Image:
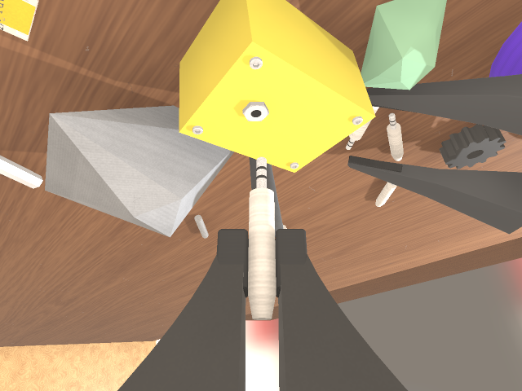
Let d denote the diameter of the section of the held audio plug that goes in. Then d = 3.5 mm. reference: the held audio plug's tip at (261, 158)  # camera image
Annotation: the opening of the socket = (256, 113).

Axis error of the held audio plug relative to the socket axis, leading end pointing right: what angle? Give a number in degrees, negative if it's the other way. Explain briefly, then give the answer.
Leading end at (261, 158)
50 mm back along its center line: (262, 305)
If it were straight, that would be at (280, 304)
The difference has a component of 18.8 px left
At about 3.51 px/mm, that's 18.8 / 3.51 = 5.4 mm
Its rear end leans asin(5.4 / 50) = 6° that way, so its leading end points right
Answer: 6
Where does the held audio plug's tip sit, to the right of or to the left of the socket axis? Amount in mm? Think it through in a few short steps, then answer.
Leading end at (261, 158), socket at (256, 113)
Gap along the axis ≈ 20.9 mm
Pushed straight in, it lands at (255, 113)
Its miss has a component of 0.4 px left
Scale that way ≈ 2.61 px/mm
Offset = 0.4 / 2.61 = 0.2 mm
Answer: left, 0.2 mm
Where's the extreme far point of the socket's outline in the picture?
(256, 117)
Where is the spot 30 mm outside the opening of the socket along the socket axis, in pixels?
(265, 180)
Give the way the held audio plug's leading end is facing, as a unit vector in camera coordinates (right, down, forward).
[0.00, -0.89, 0.46]
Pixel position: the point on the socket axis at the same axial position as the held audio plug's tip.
(262, 158)
